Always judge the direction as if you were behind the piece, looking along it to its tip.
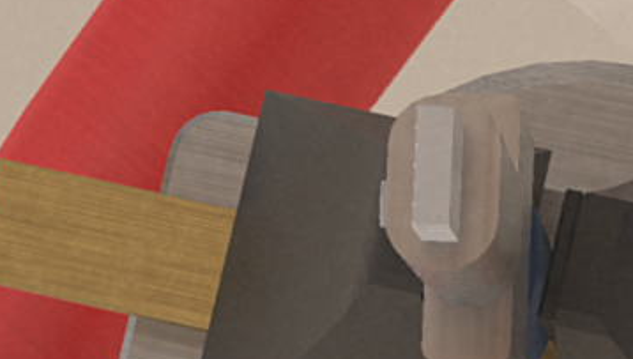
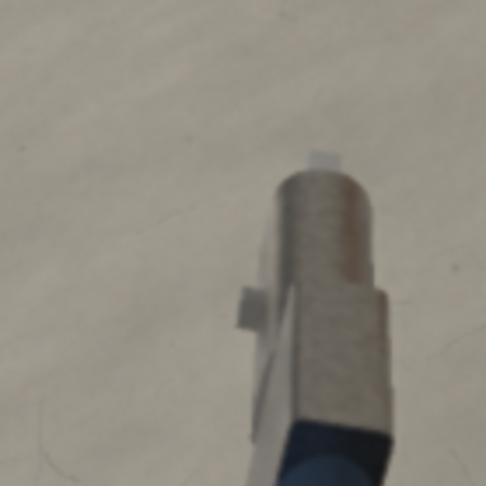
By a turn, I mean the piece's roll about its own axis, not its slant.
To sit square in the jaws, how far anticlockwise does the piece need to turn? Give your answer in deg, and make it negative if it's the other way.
+11
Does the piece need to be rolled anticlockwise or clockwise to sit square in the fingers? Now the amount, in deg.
11 degrees anticlockwise
